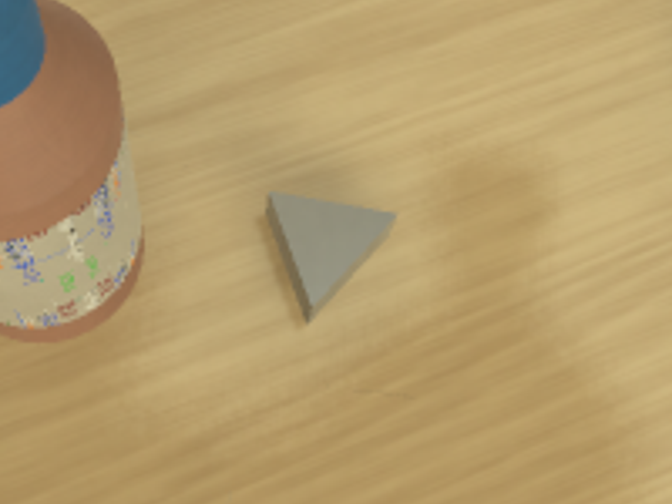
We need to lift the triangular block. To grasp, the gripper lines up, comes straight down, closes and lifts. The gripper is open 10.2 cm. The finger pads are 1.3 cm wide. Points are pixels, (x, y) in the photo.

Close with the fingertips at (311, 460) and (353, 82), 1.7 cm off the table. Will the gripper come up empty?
Yes
